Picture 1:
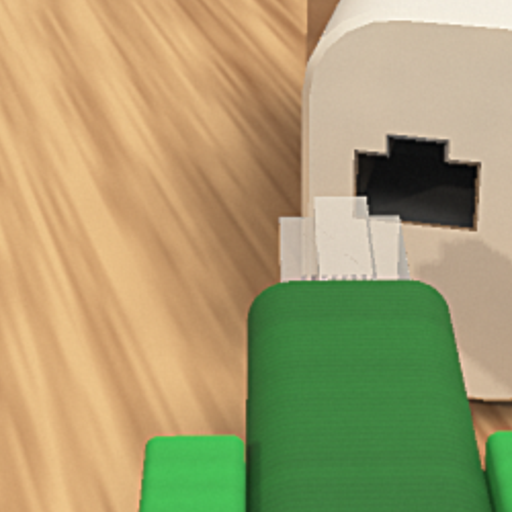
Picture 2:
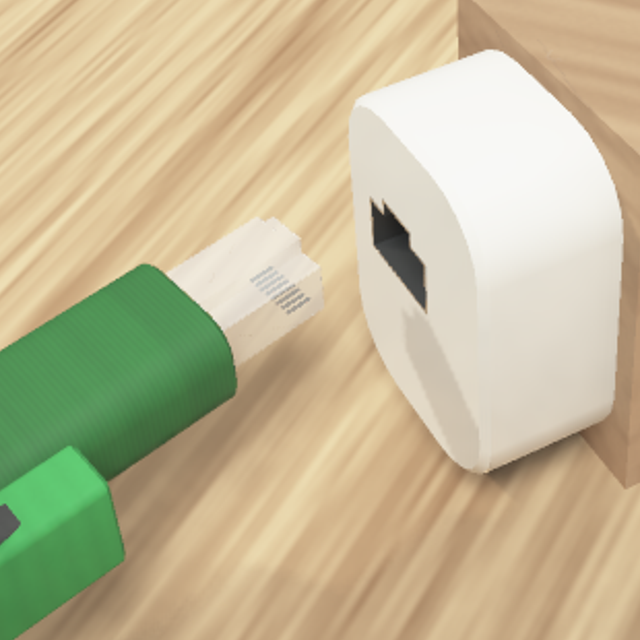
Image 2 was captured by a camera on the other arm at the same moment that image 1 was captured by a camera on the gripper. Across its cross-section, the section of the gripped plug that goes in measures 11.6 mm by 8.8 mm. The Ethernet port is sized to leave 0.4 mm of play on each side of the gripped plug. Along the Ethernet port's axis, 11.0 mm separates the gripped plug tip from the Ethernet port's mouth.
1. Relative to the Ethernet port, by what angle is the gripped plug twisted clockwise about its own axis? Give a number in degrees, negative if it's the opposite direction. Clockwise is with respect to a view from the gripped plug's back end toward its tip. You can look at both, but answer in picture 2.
0
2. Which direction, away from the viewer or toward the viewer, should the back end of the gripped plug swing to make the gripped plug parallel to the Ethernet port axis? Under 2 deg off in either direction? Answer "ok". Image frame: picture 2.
away
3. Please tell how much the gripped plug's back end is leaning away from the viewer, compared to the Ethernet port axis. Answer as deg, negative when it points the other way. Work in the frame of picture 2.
-9
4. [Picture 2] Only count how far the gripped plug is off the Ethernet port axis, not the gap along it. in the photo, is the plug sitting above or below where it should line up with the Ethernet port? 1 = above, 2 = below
1
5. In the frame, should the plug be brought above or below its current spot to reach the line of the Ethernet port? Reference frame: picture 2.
Below
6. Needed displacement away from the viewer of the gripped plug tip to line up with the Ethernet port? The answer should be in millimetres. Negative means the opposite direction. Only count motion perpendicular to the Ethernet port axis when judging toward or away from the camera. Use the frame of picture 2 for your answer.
-4.6
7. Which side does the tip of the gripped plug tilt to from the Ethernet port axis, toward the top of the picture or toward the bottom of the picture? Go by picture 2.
up
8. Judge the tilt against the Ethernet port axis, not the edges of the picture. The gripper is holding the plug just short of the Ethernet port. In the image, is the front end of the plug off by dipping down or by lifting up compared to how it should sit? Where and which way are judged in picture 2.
up
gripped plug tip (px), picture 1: (339, 244)
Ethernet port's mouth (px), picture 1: (415, 190)
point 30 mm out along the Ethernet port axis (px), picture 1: (366, 356)
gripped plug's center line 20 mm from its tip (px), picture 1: (351, 367)
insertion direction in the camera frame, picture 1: [0.22, -0.39, 0.89]
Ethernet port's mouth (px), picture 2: (398, 254)
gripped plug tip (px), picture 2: (291, 260)
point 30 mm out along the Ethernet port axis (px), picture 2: (161, 349)
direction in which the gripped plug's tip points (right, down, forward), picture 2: [0.80, -0.42, 0.43]
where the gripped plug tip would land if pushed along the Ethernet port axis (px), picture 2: (374, 228)
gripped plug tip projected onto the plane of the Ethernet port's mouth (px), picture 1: (358, 191)
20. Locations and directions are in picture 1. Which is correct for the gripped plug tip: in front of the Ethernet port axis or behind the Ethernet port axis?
behind
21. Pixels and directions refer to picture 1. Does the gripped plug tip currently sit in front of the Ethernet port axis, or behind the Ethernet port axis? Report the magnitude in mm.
behind, 2.3 mm
